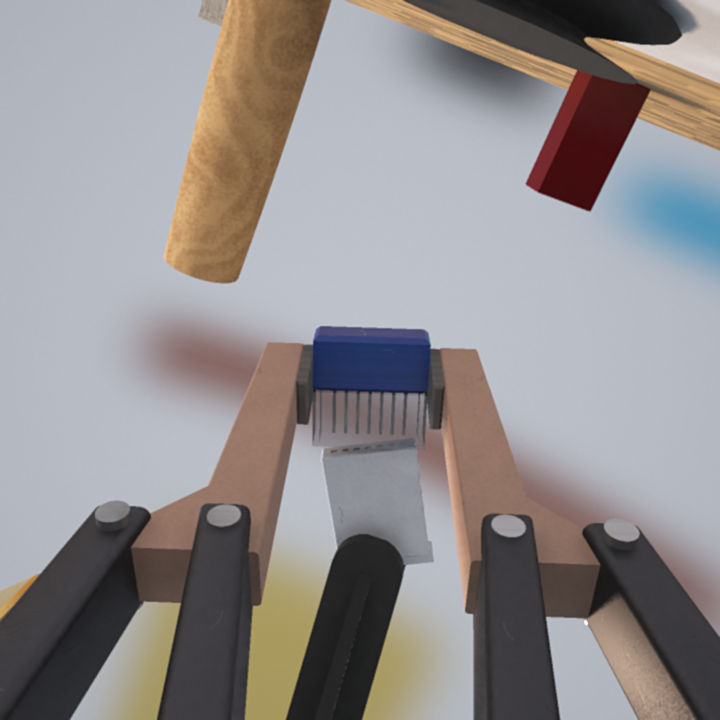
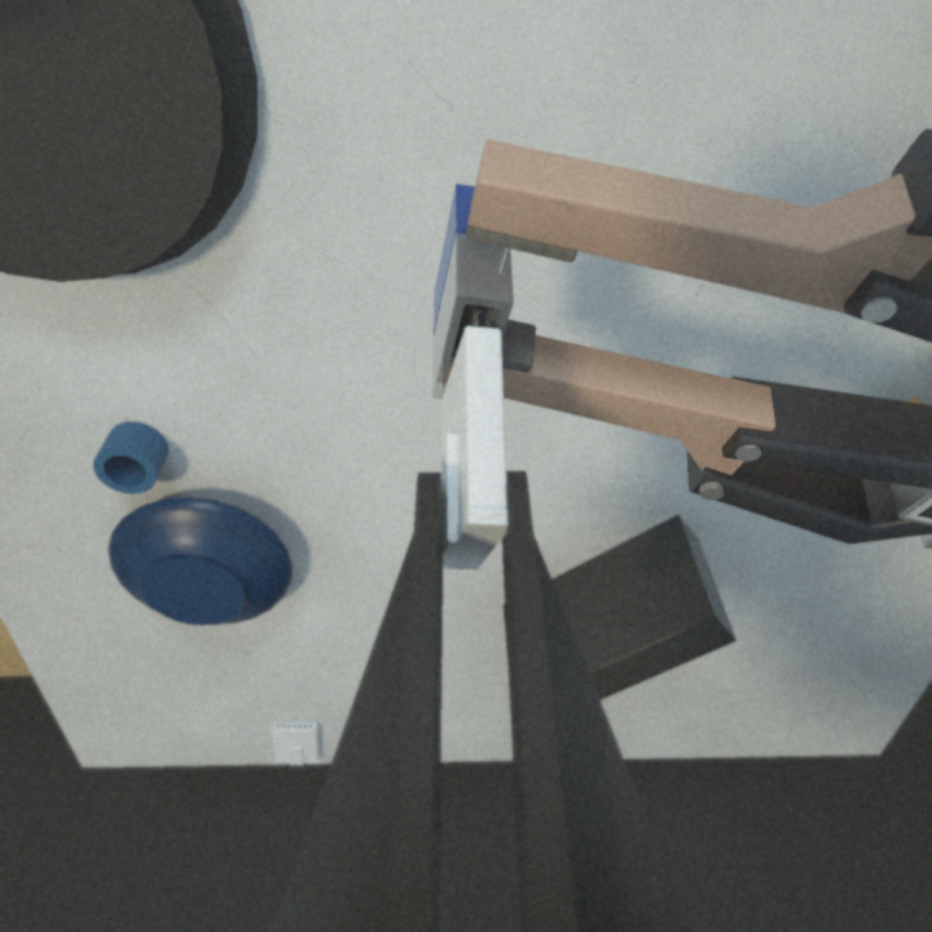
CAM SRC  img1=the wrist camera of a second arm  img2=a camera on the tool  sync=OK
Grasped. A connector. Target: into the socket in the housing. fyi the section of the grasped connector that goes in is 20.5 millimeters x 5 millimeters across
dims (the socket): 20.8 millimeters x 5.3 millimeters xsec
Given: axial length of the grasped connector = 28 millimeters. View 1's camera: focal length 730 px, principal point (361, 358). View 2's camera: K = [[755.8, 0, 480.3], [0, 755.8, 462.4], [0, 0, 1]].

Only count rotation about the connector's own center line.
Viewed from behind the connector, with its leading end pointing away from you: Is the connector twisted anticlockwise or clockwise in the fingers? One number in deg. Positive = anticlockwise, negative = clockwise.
-11
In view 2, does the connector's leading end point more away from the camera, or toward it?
away
